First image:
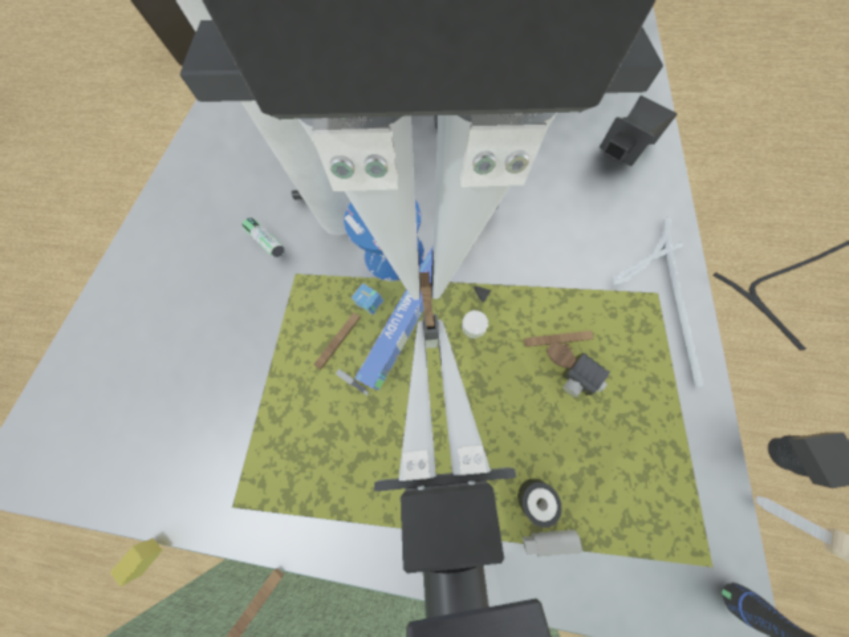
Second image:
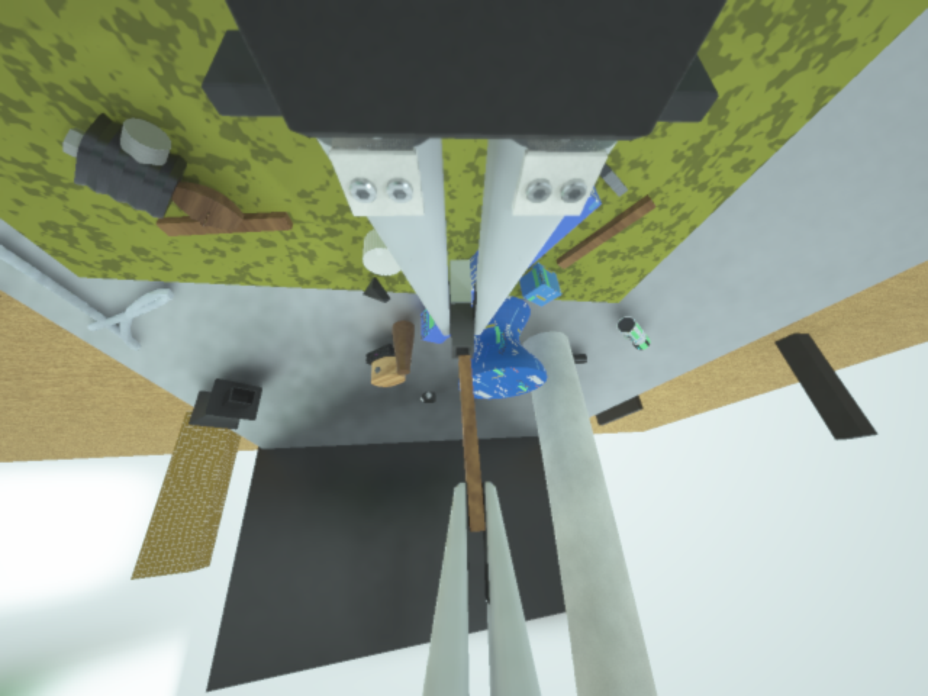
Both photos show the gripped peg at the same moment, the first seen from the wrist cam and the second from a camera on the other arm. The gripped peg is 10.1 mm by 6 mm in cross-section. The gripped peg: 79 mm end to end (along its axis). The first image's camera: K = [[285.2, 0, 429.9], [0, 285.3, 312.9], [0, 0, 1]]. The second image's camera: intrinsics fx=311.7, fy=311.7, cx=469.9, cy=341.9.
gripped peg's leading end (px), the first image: x=429, y=320
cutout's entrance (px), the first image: x=430, y=322
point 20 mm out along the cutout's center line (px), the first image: x=430, y=315
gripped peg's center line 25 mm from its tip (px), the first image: x=428, y=310
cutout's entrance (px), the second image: x=462, y=352
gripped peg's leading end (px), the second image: x=464, y=359
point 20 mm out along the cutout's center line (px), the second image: x=464, y=387
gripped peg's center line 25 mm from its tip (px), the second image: x=467, y=404
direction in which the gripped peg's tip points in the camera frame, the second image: [-0.08, -0.87, 0.48]
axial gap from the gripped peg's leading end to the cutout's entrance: 3 mm
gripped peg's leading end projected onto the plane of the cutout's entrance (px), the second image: x=464, y=353
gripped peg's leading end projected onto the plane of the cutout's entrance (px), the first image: x=429, y=321

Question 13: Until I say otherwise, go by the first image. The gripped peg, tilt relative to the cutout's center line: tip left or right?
right

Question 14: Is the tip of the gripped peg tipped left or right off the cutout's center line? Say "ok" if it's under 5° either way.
ok

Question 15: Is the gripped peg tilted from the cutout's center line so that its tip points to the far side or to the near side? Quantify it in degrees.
1° to the far side

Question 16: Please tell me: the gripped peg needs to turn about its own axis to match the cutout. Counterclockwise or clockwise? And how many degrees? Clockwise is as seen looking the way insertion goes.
Hard to tell from this view: somewhere between 7° clockwise and 21° counterclockwise. A closer look or another angle would help.

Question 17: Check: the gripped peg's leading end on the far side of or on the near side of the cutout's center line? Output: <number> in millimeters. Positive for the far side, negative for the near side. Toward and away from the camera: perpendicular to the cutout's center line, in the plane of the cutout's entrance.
1

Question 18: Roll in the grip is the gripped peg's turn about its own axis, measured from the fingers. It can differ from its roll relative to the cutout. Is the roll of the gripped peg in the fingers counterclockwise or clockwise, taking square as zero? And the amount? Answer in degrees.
Can't tell exactly from this view: probably between 17° clockwise and 11° counterclockwise. A closer look or another angle would help.
